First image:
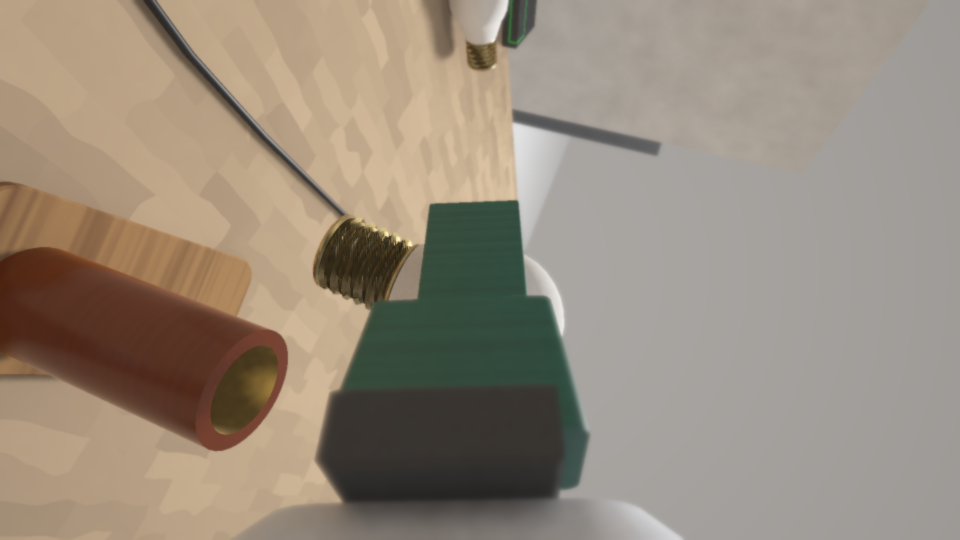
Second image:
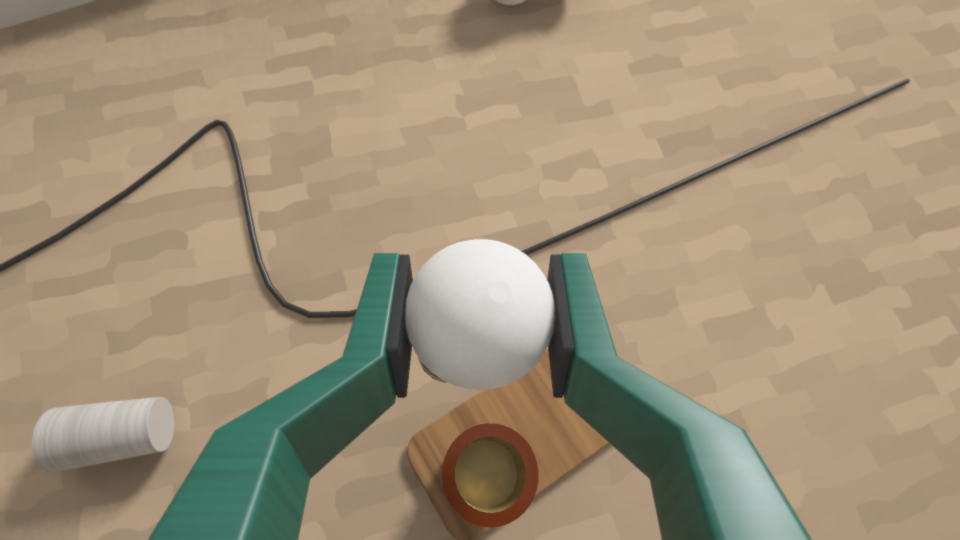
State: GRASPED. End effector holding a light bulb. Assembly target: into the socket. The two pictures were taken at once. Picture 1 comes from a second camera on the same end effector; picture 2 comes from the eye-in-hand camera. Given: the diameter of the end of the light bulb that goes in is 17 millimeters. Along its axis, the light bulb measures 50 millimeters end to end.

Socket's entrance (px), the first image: [246, 389]
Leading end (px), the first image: [334, 249]
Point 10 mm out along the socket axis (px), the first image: [290, 407]
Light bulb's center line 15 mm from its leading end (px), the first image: [398, 278]
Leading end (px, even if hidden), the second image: [448, 350]
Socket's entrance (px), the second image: [490, 473]
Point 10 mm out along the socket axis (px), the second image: [494, 473]
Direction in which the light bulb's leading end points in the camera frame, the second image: [-0.23, 0.34, 0.91]
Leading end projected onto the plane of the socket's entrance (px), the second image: [448, 352]
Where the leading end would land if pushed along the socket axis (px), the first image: [322, 245]

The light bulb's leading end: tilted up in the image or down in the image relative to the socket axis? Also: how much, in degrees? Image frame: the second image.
0 deg

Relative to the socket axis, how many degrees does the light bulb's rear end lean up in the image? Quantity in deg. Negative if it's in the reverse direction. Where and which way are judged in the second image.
0

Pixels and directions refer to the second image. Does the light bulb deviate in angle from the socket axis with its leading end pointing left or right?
Left

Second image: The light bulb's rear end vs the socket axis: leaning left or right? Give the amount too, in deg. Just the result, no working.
Right, 10 deg

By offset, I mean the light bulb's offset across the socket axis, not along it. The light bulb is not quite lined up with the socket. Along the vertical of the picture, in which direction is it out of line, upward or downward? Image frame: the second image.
Upward

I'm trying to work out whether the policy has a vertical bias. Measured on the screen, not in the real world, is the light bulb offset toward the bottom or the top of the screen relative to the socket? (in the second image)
Top

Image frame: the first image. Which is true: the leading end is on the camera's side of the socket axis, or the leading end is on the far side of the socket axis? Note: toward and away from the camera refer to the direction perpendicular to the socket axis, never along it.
Far side
